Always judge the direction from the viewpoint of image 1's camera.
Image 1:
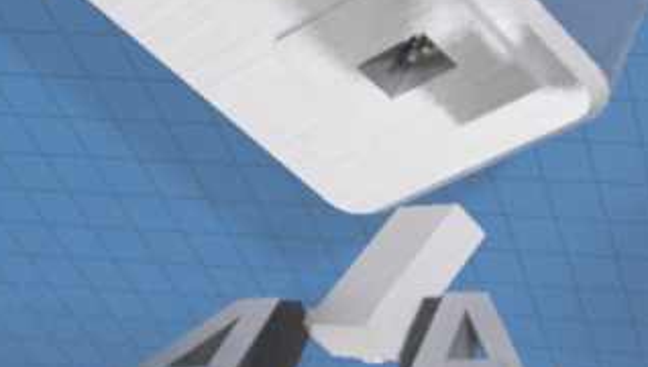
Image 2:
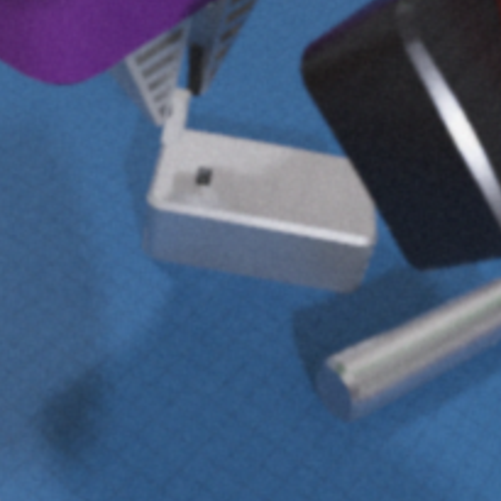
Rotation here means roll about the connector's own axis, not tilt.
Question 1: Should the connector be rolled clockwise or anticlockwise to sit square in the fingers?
clockwise
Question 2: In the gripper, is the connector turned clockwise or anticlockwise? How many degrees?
anticlockwise, 29°
